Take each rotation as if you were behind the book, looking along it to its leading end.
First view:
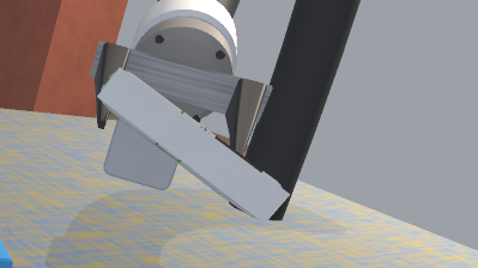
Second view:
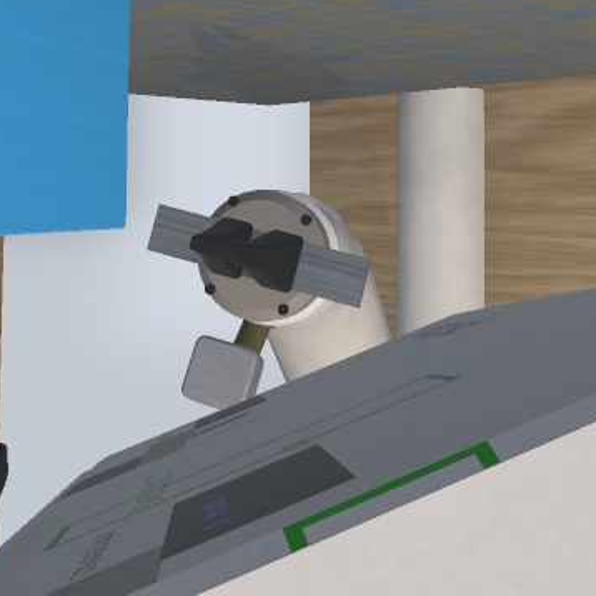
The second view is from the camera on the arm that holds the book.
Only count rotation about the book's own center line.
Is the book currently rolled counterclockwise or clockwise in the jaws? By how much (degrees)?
Counterclockwise, 21 deg

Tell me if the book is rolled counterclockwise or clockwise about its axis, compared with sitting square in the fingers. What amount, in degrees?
Counterclockwise, 21 deg
